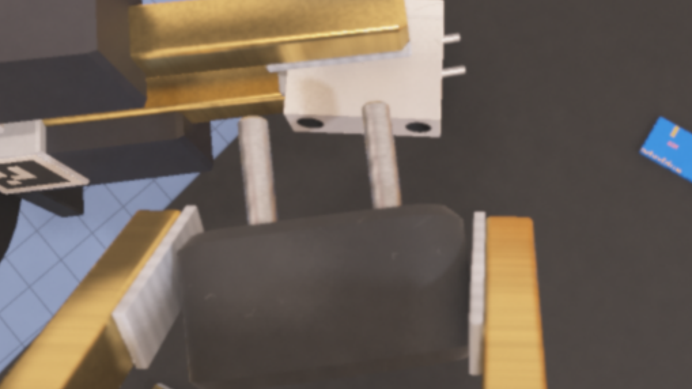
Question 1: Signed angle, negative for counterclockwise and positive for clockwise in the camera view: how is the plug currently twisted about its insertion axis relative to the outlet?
-2.8°
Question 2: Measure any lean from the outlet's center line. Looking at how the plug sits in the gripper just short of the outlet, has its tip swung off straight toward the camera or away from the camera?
Its tip has swung 5.6° toward the camera.
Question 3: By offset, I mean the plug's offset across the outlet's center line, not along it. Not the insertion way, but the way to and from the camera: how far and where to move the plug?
12.9 mm farther from the camera
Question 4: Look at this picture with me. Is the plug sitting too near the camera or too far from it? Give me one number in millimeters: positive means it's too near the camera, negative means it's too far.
+12.9 mm
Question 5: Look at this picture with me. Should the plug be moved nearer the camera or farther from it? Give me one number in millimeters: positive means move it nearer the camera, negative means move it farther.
-12.9 mm
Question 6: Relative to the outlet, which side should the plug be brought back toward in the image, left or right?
Right
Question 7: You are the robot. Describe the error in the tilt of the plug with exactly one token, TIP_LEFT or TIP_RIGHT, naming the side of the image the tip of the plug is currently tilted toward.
TIP_LEFT
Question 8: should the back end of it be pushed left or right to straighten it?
left
